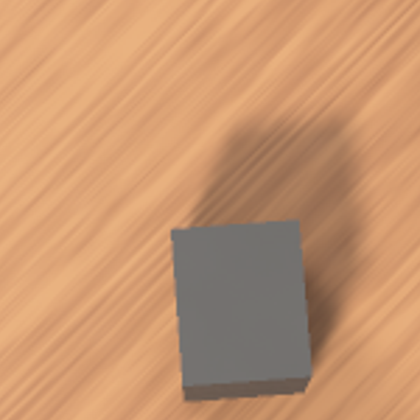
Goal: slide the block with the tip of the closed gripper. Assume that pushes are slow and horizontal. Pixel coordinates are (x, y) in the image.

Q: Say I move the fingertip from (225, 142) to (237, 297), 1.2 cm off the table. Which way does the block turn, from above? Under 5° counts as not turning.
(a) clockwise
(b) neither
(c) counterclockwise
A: b
